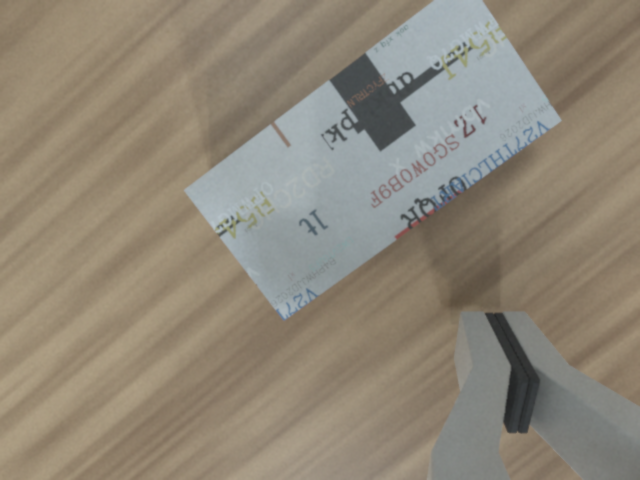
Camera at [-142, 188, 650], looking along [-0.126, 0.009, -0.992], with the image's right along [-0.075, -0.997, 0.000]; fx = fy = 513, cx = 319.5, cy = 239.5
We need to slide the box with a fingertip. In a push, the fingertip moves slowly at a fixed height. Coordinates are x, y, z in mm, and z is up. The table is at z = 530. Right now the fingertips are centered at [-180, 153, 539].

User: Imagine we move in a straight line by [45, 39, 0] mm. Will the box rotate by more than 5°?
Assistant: Yes

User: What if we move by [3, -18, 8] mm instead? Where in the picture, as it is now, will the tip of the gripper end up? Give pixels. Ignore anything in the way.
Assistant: [589, 328]
